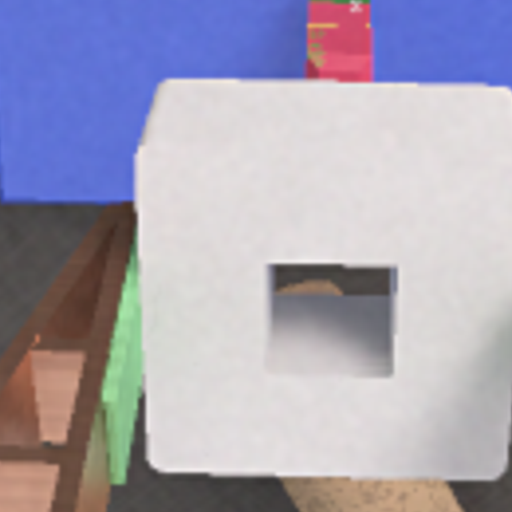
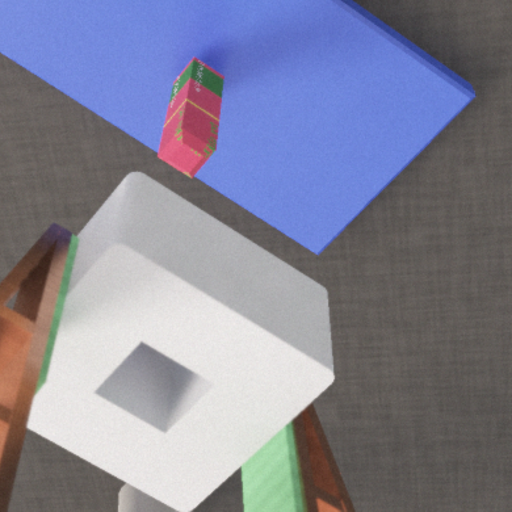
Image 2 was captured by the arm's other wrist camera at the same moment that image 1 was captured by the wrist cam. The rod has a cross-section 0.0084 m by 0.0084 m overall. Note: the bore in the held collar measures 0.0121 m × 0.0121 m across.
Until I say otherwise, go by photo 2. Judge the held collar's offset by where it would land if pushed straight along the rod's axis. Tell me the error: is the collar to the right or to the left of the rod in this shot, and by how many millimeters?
To the right, 0.8 millimeters
